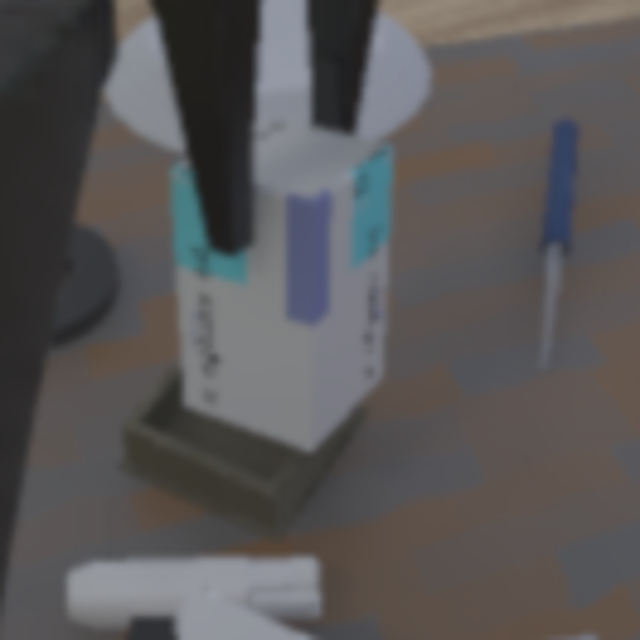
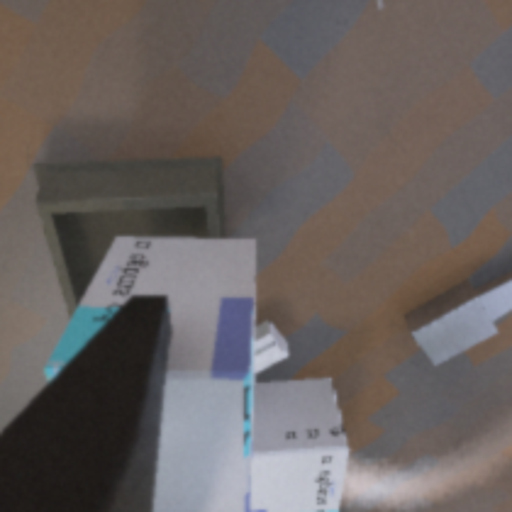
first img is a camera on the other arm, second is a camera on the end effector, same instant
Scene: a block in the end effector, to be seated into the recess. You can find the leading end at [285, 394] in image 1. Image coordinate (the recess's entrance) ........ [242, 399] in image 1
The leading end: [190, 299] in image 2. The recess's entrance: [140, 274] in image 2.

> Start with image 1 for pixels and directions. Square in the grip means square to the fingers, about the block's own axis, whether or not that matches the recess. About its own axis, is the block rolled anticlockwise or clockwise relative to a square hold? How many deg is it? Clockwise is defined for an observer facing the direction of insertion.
1° clockwise
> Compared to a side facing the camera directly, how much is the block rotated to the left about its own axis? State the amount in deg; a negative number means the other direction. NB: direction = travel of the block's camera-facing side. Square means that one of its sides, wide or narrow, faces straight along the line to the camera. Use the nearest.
31
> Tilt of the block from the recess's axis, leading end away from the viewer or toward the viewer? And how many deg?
13° toward
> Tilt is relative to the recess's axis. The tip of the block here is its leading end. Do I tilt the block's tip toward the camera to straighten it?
No.
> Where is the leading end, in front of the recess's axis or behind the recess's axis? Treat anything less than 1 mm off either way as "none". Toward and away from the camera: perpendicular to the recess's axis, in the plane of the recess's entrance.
In front
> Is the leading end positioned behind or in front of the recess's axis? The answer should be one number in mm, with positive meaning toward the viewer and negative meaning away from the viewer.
8.0
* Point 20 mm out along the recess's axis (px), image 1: [239, 341]
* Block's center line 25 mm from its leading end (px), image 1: [285, 300]
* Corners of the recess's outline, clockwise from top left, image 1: [218, 327], [345, 378], [270, 482], [137, 422]
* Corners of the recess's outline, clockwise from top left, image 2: [50, 213], [206, 206], [214, 324], [84, 332]
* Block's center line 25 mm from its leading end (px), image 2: [179, 350]
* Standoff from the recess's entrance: 10.3 mm
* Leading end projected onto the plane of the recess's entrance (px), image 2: [189, 276]
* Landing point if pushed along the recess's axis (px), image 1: [286, 423]
